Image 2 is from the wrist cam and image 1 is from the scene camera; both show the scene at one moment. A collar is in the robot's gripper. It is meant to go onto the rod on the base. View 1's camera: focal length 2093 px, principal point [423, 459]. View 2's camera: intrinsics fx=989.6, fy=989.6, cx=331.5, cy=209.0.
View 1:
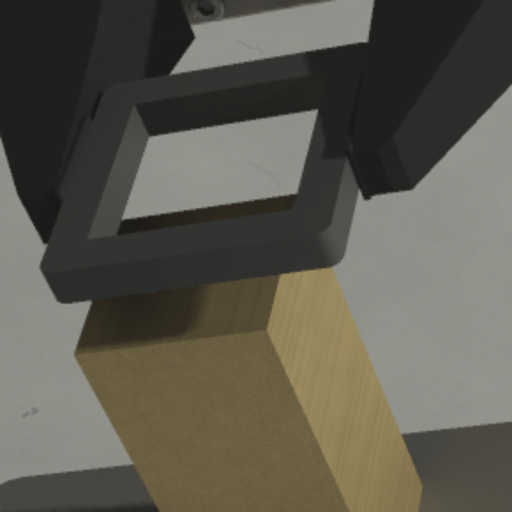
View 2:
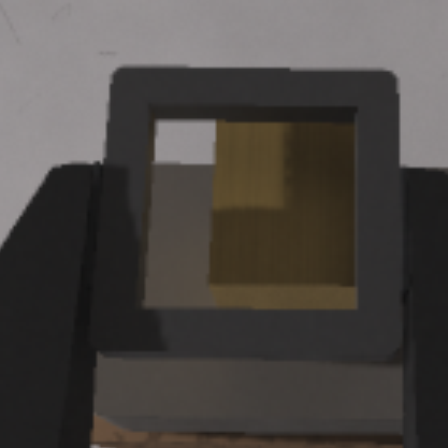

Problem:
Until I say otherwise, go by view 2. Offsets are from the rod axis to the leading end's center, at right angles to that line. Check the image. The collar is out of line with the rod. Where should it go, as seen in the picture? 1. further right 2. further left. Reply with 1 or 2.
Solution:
1
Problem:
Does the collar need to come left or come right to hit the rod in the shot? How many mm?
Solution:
Right, 6.7 mm
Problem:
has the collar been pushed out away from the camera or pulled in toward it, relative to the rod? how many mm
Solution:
pulled in toward the camera, 4.6 mm
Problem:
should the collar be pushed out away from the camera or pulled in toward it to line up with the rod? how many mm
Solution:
pushed out away from the camera, 4.6 mm
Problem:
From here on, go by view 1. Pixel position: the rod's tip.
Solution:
[189, 272]
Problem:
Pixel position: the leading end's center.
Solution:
[224, 187]
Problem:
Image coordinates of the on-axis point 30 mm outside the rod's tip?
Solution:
[90, 66]
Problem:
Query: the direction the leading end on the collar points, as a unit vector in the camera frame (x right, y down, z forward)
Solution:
[0.28, 0.68, 0.68]
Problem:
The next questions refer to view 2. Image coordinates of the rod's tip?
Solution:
[305, 195]
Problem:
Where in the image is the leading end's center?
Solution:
[253, 216]
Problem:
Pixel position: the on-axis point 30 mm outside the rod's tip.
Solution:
[303, 97]
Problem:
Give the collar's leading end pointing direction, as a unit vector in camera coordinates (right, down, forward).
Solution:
[-0.02, 0.31, 0.95]
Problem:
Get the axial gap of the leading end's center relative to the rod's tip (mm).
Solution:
7.4
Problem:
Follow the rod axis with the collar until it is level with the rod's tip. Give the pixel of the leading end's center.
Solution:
[256, 234]
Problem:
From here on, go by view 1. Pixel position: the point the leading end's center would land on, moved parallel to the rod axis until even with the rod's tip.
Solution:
[246, 235]
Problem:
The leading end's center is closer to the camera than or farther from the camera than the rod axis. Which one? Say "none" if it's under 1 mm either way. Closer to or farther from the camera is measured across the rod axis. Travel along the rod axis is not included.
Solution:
Farther
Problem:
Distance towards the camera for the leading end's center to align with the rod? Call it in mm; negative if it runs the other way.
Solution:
2.1
